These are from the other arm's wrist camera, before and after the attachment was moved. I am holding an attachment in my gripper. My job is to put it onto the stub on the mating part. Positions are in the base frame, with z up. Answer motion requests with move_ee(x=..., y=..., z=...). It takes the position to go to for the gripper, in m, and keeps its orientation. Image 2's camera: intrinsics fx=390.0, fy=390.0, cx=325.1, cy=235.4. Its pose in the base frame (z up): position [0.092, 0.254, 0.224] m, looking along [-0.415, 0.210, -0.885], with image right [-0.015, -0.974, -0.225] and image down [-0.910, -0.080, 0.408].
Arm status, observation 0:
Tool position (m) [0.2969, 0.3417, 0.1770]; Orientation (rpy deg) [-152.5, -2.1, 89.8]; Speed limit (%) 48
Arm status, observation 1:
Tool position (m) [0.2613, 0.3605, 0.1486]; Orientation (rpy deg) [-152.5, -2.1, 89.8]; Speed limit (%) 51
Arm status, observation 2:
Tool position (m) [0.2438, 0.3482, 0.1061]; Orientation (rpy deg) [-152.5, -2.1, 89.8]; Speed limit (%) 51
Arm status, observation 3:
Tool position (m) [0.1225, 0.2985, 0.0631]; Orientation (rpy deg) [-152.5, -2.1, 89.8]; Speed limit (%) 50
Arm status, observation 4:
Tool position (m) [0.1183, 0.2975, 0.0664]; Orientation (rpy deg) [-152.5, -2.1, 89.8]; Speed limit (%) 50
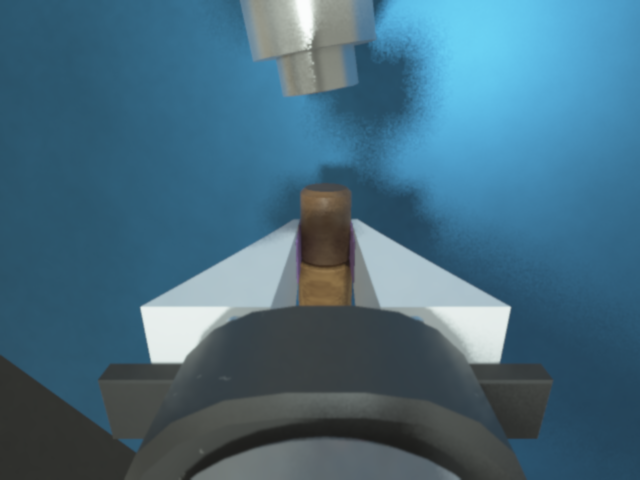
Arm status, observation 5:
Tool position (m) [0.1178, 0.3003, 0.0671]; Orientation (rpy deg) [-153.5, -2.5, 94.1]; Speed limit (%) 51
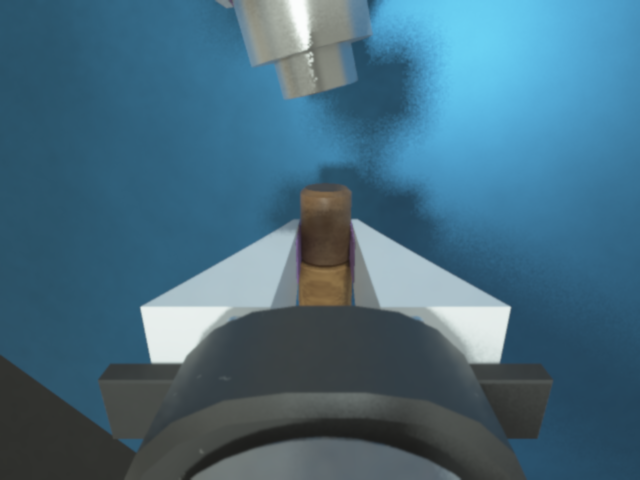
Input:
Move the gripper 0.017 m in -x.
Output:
move_ee(x=0.1008, y=0.3003, z=0.0671)
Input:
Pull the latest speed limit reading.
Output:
51%
